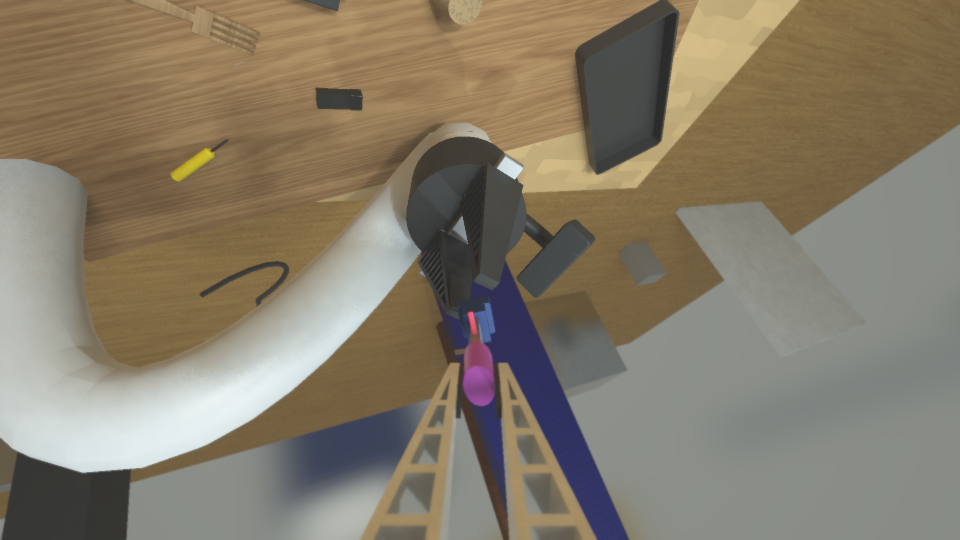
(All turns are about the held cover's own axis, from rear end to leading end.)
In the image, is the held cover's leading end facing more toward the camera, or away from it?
away
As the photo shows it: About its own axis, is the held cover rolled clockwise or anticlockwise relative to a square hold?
anticlockwise
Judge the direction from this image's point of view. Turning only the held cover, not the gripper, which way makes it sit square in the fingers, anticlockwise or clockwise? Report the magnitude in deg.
clockwise, 11°
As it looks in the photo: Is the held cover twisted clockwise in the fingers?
no
